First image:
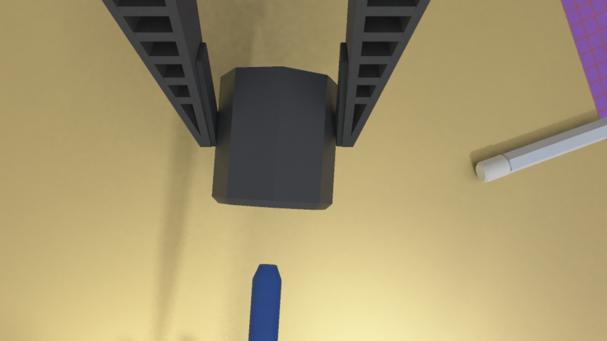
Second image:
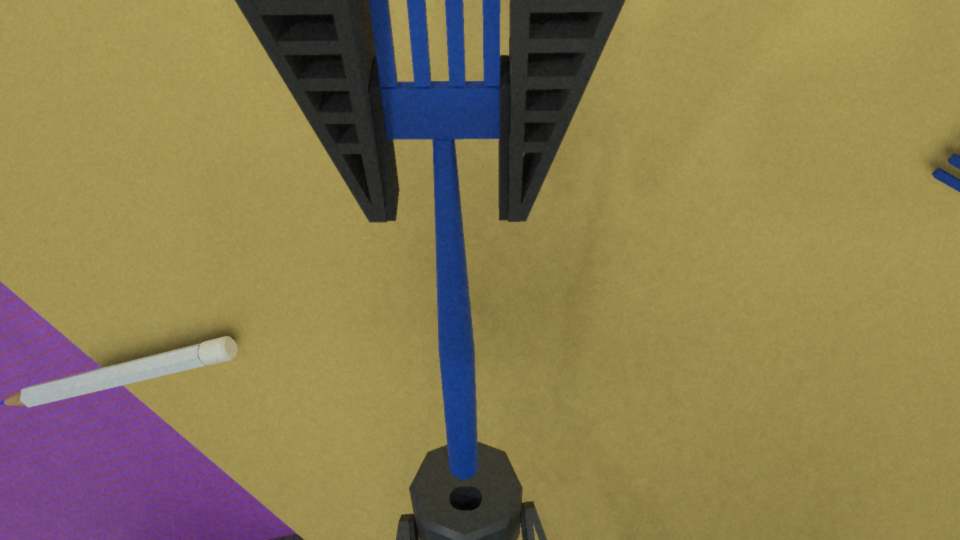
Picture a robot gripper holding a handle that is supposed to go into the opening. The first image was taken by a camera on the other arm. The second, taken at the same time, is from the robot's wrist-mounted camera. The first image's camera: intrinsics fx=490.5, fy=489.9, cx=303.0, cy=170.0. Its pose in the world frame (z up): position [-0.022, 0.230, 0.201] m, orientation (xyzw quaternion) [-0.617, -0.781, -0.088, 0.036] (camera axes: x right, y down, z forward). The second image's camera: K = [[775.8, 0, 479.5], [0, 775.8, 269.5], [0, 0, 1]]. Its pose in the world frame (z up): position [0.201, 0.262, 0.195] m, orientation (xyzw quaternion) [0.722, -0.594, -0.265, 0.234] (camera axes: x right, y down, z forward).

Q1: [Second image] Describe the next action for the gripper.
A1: It's lined up and straight, so push it straight in.

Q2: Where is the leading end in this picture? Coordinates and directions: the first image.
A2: (268, 264)

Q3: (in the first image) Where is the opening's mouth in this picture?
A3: (271, 206)

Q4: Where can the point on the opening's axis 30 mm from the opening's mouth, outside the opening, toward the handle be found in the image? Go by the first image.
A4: (264, 315)

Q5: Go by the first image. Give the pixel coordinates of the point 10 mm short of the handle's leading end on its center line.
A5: (265, 301)

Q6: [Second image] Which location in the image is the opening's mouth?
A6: (465, 498)

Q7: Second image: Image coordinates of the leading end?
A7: (464, 473)

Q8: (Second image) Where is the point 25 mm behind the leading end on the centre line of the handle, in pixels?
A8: (461, 428)

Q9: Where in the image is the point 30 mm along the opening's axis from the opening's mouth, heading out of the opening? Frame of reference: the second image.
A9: (462, 449)

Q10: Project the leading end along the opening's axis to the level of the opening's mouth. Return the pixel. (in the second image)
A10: (465, 498)

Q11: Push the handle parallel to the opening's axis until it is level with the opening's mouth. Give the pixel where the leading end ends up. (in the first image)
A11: (271, 206)

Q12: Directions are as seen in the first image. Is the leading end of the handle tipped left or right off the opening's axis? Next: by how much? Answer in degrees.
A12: 0°
